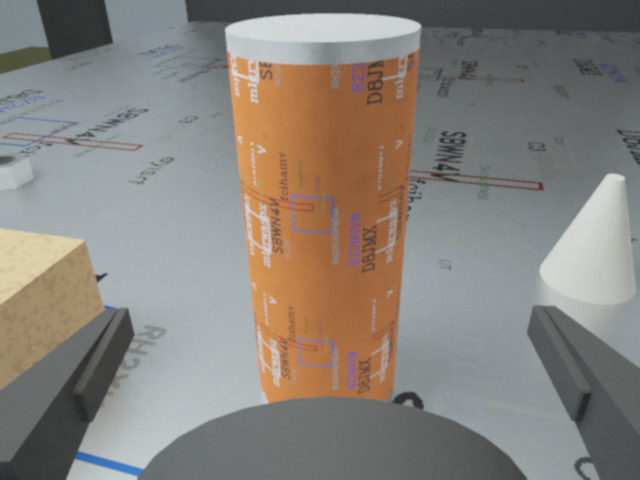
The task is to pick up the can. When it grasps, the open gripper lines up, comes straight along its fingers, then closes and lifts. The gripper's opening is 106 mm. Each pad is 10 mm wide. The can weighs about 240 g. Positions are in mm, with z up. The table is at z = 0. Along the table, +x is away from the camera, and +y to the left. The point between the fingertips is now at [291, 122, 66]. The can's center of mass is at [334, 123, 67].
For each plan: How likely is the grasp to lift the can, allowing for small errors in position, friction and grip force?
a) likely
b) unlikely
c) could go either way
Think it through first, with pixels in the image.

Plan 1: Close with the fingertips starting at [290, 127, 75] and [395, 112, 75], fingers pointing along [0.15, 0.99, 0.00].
Open fingertips: [310, 294] and [350, 150]
Their height above the table: 75 mm
Way in: clear.
The fingers overlap it by 24 mm from their tips.
Width at the pads: 52 mm
Once gripped, the pads press on it about 5° from head-on.
Weight: about 240 g
Center of mass: [325, 237]
The pads can hold that.
Answer: a
